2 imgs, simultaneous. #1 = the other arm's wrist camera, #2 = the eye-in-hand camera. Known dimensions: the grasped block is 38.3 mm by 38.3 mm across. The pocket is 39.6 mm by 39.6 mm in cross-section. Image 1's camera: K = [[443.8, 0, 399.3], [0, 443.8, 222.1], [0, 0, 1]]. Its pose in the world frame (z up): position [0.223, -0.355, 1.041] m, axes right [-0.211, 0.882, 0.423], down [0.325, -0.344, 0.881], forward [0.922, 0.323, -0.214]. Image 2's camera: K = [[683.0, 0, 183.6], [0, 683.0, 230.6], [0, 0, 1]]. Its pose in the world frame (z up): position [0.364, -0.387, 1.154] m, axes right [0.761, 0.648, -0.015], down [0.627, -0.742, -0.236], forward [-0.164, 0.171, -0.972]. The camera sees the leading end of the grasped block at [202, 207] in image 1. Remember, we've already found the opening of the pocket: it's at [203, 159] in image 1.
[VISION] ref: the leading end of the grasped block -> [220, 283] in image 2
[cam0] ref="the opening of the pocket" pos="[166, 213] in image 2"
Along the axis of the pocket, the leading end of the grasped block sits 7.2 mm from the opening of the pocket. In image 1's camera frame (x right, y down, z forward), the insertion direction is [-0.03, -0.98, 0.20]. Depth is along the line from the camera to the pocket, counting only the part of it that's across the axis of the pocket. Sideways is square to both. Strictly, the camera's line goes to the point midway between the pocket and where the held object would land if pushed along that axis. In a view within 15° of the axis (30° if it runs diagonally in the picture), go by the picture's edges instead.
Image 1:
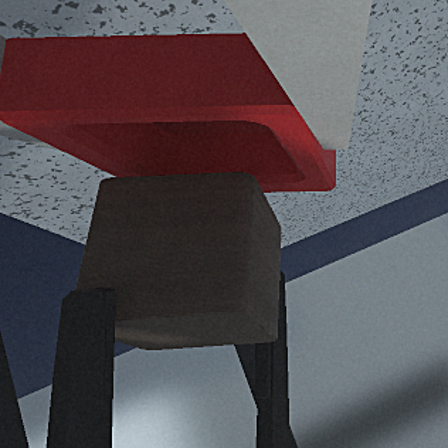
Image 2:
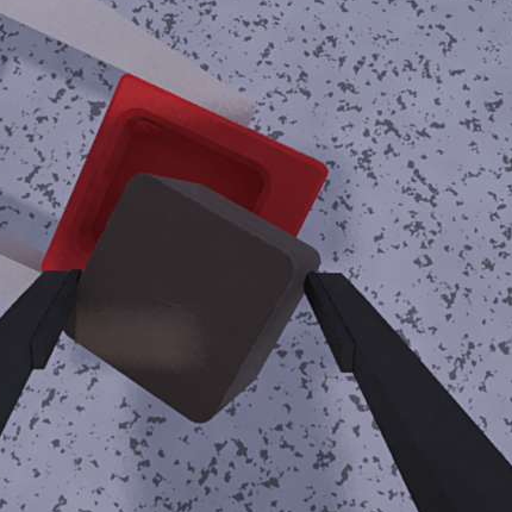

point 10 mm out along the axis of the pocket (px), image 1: [201, 198]
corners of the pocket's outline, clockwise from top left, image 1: [62, 128], [260, 124], [301, 180], [164, 184]
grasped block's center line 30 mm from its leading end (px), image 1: [190, 311]
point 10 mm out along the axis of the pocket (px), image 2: [158, 217]
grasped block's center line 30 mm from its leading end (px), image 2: [179, 294]
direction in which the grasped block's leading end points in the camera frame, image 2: [0.33, 0.00, 0.94]
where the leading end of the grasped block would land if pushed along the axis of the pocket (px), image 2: [223, 277]
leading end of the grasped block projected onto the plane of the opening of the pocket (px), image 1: [204, 183]

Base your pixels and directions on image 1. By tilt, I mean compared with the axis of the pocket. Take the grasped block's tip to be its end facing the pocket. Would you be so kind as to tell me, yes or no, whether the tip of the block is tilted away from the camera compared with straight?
Yes

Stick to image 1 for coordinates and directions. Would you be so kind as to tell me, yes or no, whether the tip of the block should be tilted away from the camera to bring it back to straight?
No

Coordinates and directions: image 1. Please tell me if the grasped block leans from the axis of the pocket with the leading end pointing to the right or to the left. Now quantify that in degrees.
right, 3°

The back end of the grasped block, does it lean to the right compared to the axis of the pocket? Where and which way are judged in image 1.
no

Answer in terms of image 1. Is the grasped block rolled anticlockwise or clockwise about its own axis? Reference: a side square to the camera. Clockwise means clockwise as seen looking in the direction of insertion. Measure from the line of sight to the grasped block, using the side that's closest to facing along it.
anticlockwise

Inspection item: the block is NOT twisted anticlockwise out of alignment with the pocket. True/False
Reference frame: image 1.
True

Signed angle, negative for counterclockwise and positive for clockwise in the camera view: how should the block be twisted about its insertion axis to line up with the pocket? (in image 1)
-2°

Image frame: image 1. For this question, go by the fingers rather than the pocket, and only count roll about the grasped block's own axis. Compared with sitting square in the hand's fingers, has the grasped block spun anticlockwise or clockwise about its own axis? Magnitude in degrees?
clockwise, 29°

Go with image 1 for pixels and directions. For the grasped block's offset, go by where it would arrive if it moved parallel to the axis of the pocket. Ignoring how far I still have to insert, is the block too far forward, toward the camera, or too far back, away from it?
It's too far back.
